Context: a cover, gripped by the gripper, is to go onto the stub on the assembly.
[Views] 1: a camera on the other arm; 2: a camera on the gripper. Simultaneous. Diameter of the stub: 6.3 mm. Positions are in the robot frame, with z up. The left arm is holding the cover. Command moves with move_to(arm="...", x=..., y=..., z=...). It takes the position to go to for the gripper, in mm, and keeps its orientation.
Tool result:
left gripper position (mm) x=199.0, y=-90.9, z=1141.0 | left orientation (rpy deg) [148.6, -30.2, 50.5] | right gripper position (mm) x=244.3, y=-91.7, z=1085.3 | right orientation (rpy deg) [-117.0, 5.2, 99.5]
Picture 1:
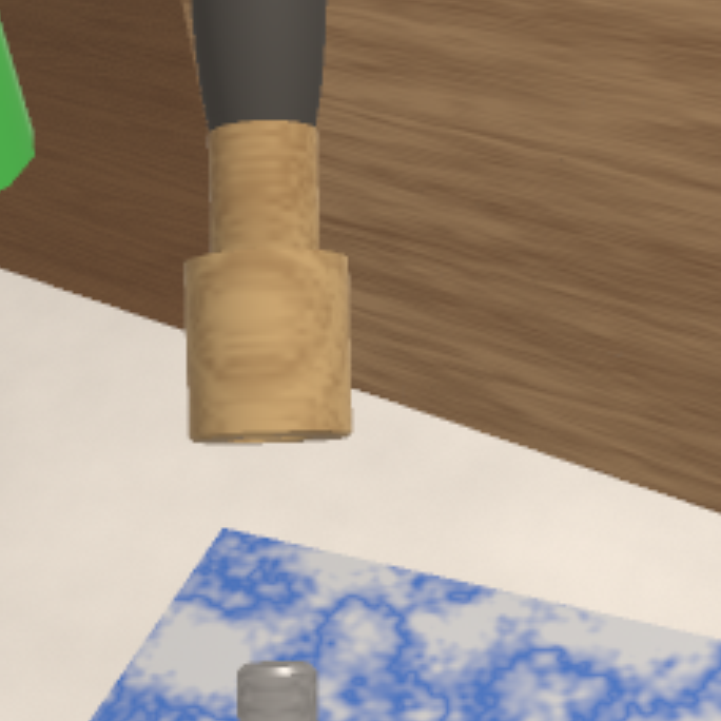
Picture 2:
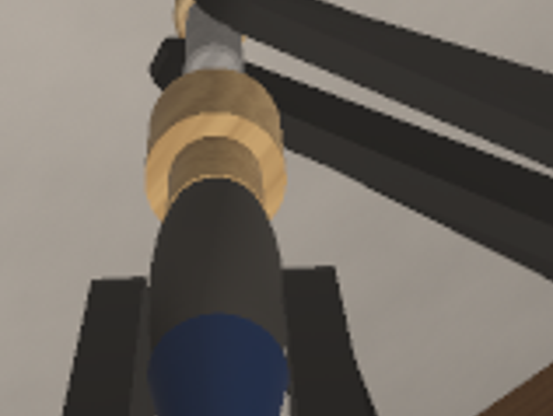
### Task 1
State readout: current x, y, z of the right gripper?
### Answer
x=244.3, y=-91.7, z=1085.3

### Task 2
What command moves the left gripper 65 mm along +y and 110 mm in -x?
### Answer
move_to(arm="left", x=89.0, y=-25.9, z=1141.0)
